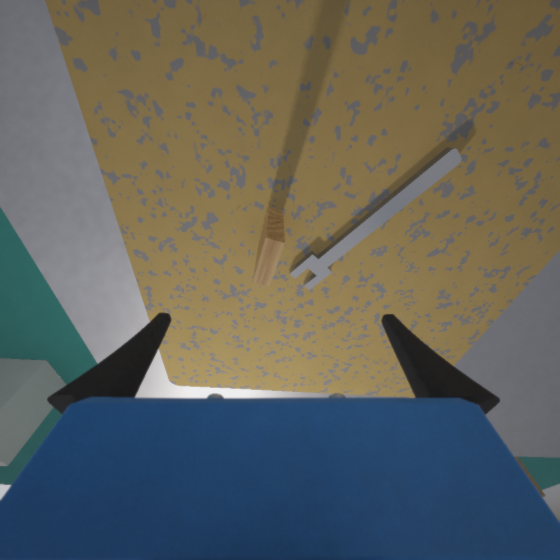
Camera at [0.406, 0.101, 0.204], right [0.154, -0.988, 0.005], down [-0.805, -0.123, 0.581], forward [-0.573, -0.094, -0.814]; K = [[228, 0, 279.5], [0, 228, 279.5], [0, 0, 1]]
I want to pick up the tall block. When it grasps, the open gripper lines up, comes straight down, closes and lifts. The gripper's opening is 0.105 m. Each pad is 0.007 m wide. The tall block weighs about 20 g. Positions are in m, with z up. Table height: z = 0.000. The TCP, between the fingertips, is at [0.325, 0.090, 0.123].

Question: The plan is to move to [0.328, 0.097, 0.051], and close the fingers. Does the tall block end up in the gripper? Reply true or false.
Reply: true

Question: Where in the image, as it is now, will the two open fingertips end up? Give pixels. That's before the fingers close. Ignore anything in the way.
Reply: [198, 243] and [339, 244]

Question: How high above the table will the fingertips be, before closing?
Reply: 0.051 m
